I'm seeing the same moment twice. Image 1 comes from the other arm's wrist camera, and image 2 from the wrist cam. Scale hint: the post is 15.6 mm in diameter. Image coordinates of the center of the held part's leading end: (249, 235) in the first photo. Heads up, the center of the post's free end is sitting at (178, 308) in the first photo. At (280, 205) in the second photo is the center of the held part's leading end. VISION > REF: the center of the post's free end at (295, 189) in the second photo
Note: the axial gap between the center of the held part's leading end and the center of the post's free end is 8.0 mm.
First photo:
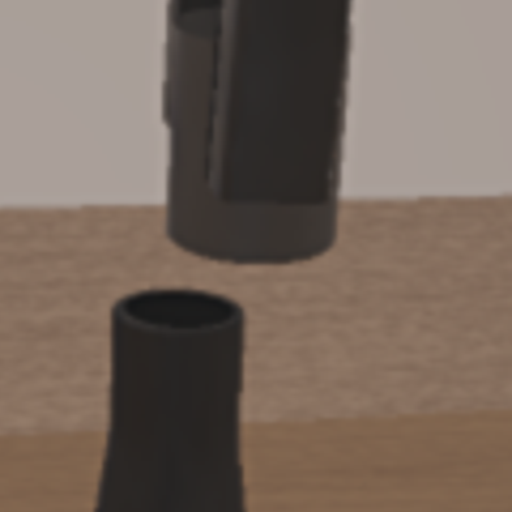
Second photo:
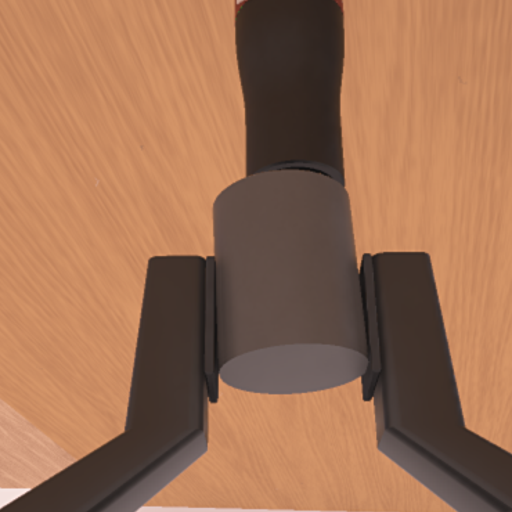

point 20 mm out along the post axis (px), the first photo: (185, 143)
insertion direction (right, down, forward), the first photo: [0.00, 0.95, 0.31]
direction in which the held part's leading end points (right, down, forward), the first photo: [0.01, 0.94, 0.35]
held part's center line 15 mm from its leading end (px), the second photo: (288, 300)
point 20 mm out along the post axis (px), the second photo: (299, 305)
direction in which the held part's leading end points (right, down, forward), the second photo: [-0.05, -0.90, 0.43]
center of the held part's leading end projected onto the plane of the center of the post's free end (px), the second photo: (279, 159)
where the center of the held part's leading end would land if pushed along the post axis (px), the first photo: (246, 299)
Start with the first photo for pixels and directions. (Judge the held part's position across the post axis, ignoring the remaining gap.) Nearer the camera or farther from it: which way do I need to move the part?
Nearer the camera.
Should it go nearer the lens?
Yes
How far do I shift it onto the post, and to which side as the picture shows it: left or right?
7.8 mm to the left
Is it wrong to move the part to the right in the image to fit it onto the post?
Yes
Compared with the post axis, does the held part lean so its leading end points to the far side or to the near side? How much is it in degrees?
2 degrees to the far side
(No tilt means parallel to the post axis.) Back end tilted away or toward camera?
toward
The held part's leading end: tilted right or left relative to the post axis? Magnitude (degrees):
0 degrees
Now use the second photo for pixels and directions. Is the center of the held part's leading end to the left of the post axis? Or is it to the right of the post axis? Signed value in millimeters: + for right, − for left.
-2.3
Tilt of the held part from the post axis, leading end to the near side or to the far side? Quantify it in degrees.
0 degrees
